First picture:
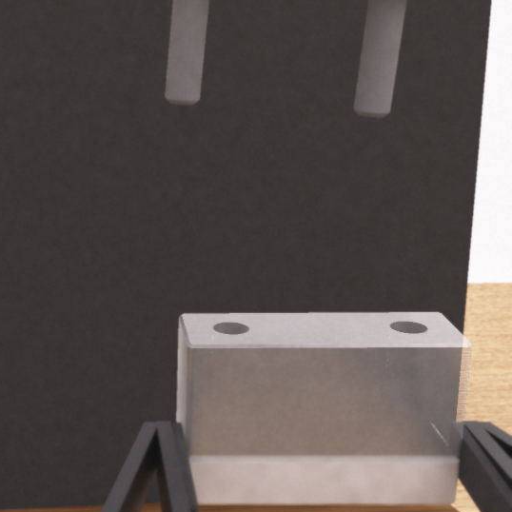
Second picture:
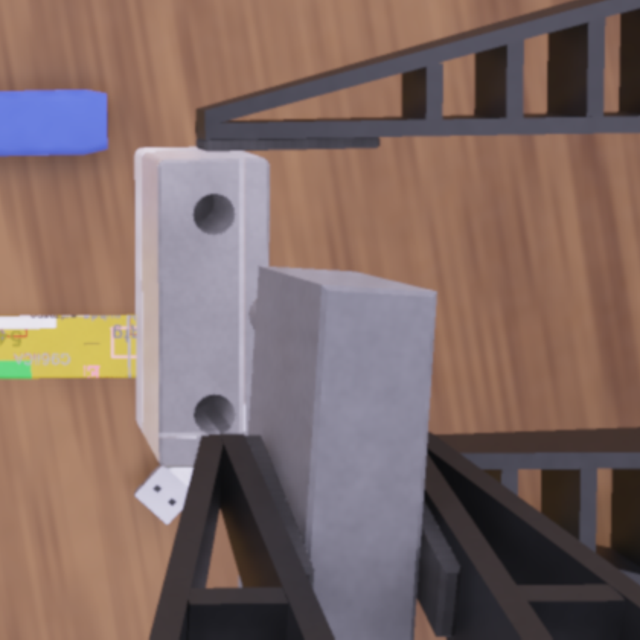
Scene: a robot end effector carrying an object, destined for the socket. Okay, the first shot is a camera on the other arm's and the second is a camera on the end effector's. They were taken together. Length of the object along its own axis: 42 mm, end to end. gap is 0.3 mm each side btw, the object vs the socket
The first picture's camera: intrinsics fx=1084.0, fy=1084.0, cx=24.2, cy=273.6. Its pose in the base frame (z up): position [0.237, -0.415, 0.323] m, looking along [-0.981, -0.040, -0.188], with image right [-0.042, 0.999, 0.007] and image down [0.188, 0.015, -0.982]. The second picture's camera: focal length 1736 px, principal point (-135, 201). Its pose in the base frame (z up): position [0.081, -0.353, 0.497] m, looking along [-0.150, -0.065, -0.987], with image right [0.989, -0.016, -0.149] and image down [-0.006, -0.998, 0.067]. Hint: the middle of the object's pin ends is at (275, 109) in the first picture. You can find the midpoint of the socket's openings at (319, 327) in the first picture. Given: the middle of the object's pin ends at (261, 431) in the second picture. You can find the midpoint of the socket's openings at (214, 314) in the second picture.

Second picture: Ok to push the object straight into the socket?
Not yet. Swing the object's tail end 4 degrees toward the bottom of the picture, pivoting on its leading end. Roll it 4 degrees counterclockwise, as seen from its tail end. Shift the object 7.4 mm toward the top of the picture. Then push it straight in.
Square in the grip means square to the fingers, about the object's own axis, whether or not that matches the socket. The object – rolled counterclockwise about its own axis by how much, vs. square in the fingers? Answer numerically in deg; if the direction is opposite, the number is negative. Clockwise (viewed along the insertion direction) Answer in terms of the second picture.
-4
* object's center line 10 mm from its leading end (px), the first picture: (284, 29)
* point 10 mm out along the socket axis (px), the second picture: (228, 328)
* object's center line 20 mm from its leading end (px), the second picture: (304, 465)
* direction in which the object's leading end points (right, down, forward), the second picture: [0.03, -0.02, 1.00]
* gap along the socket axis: 30.0 mm
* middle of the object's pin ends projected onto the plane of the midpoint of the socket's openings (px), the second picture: (214, 376)
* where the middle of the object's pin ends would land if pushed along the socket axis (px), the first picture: (265, 328)
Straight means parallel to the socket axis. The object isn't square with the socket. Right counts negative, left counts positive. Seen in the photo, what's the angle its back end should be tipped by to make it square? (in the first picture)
4°
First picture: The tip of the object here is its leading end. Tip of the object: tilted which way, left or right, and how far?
4° to the left
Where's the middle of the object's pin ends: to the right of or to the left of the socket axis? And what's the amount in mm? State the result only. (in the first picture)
7.2 mm left
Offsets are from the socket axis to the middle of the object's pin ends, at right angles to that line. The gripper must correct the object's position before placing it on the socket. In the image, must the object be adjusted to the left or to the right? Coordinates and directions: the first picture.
To the right
